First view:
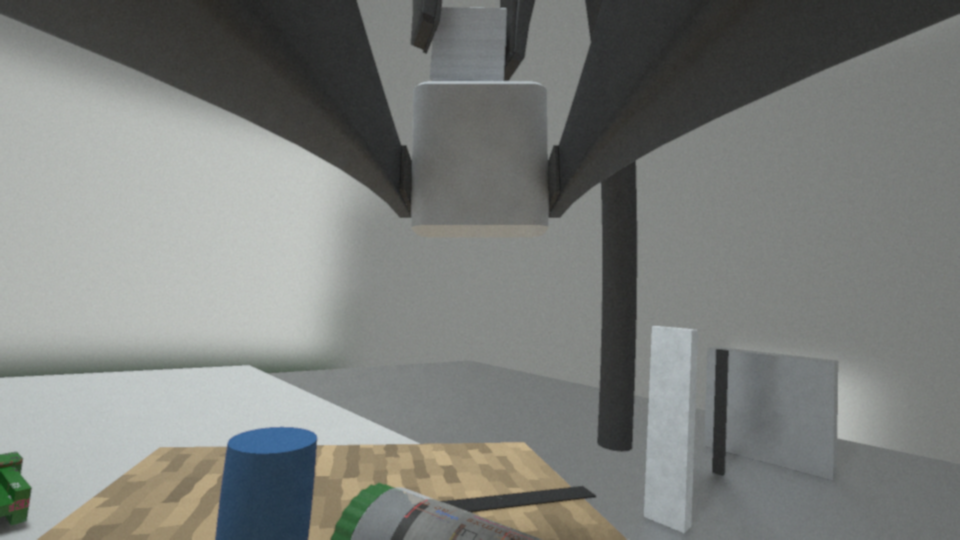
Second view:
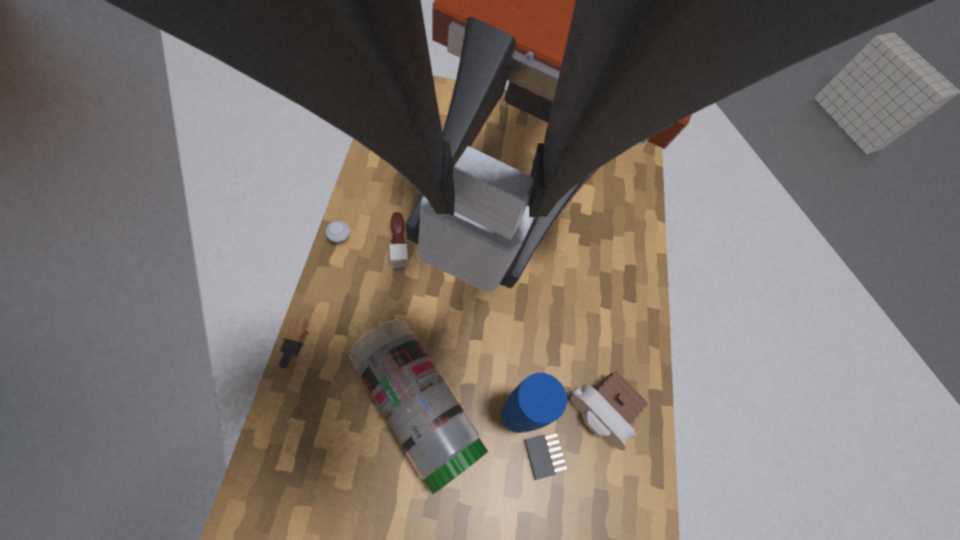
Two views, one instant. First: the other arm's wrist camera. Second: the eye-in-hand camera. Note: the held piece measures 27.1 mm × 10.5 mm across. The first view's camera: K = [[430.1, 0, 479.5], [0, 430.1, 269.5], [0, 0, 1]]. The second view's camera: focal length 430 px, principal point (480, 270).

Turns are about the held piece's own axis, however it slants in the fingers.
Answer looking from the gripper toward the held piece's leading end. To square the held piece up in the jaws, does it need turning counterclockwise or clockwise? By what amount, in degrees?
counterclockwise, 25.0°

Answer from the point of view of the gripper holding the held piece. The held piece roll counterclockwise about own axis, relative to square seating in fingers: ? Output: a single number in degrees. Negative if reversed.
-25.0

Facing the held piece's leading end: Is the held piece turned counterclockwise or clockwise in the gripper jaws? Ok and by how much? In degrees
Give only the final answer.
counterclockwise, 25.0°
